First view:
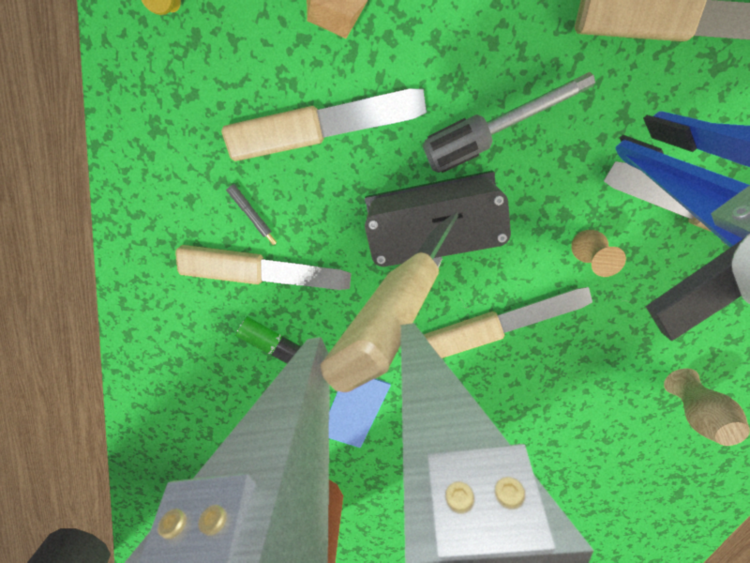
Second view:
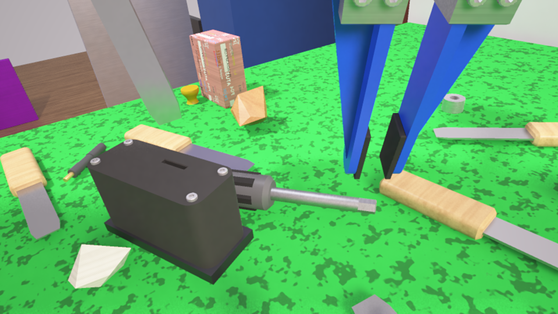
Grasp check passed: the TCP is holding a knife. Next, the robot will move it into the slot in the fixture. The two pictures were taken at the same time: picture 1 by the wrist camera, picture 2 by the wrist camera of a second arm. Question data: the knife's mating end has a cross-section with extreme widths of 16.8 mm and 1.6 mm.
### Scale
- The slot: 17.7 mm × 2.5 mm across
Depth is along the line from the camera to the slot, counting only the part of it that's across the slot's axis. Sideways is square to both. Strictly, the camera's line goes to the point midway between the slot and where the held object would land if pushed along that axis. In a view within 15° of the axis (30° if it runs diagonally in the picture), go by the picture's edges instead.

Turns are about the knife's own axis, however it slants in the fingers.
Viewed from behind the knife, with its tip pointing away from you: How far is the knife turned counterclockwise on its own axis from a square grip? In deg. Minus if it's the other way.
30
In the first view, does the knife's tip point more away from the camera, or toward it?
away
